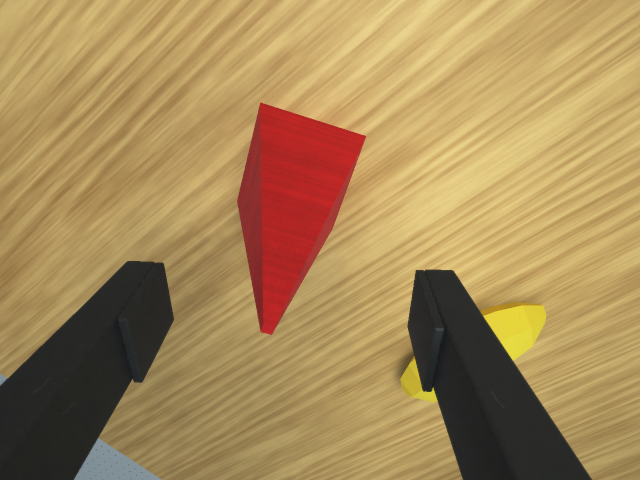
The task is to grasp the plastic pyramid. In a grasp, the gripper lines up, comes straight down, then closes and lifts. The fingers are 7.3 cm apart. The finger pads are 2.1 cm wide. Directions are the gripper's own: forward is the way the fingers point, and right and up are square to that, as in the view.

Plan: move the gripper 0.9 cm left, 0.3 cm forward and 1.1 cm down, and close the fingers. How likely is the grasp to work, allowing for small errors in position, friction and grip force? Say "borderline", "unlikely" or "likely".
borderline

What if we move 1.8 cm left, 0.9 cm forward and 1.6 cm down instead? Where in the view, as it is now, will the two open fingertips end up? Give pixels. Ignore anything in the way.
(134, 313) and (348, 319)

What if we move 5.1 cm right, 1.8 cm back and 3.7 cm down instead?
(334, 430) and (575, 438)

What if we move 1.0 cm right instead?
(204, 292) and (445, 299)
